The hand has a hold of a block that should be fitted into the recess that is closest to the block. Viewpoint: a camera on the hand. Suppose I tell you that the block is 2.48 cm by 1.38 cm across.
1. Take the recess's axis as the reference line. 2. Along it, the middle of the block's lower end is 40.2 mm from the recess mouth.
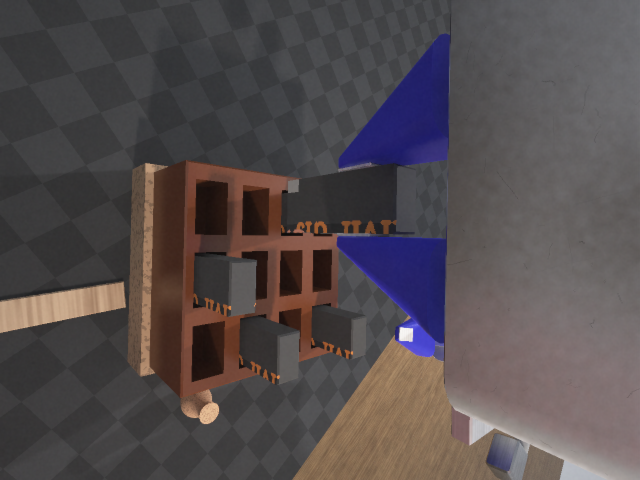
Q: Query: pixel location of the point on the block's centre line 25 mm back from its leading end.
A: (332, 205)
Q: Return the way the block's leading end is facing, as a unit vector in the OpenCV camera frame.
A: [-0.68, -0.01, 0.74]
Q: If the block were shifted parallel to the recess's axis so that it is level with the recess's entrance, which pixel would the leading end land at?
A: (255, 210)
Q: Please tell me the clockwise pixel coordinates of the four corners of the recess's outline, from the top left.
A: (243, 184), (269, 188), (268, 235), (241, 235)
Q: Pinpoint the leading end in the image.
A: (297, 207)
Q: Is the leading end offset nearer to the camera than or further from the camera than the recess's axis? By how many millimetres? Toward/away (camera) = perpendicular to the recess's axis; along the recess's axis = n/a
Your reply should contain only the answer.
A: 0.7 mm nearer
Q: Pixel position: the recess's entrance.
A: (256, 210)
